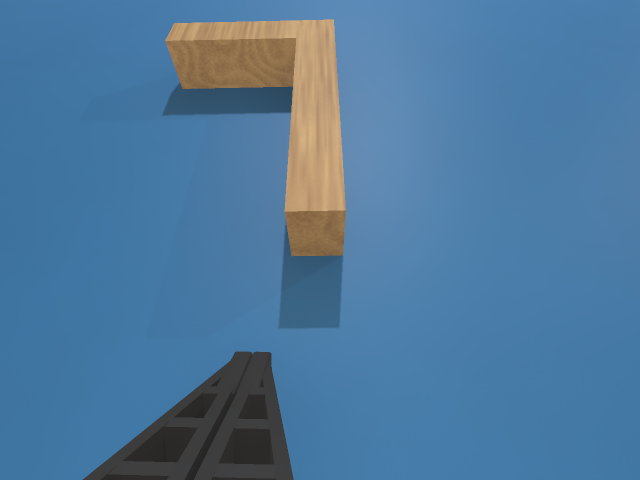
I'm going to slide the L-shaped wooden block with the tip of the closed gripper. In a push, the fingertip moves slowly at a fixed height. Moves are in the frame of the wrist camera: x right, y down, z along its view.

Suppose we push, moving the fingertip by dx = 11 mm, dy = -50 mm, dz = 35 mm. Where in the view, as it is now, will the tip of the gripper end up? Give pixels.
(293, 221)

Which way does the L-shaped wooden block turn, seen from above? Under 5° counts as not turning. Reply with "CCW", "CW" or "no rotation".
no rotation

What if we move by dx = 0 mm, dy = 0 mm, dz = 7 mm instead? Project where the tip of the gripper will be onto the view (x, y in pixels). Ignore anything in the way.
(257, 357)

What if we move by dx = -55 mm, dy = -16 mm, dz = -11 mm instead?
(68, 323)
